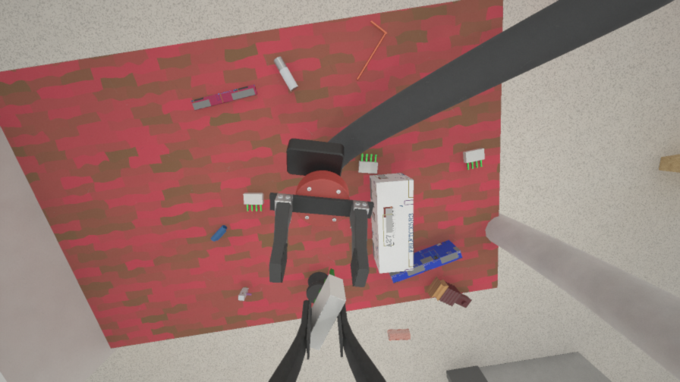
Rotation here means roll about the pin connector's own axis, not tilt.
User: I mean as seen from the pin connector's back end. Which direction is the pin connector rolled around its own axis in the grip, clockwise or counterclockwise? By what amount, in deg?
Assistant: clockwise, 26°
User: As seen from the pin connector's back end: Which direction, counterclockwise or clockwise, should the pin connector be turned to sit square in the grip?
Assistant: counterclockwise
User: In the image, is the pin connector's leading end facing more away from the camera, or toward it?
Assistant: away
